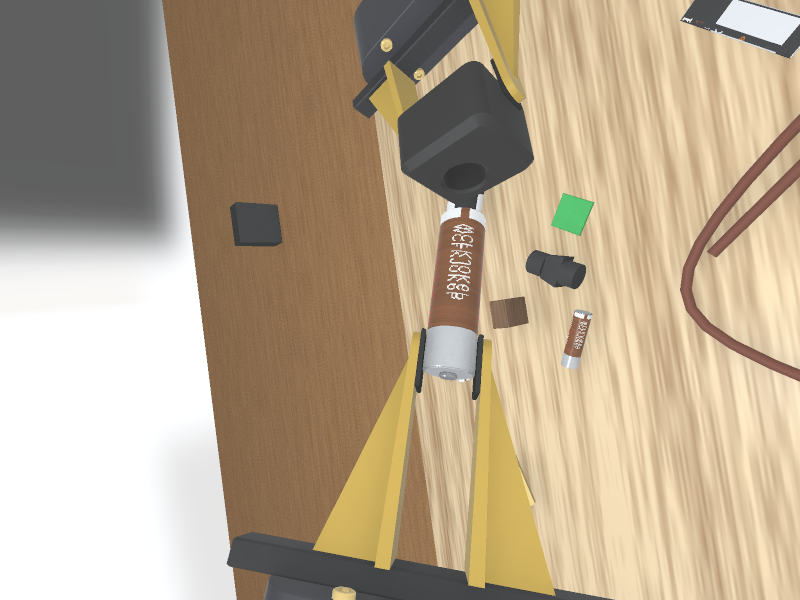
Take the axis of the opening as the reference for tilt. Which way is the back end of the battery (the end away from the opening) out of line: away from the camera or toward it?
Toward it
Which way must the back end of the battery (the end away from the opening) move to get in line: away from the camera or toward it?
Away from the camera
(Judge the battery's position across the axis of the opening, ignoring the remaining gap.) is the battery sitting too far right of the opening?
no
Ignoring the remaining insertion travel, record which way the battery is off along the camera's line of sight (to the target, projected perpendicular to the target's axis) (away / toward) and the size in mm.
Toward, 2.5 mm
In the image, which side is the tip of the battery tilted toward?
Right
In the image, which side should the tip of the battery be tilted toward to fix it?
Left
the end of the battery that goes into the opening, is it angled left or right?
right
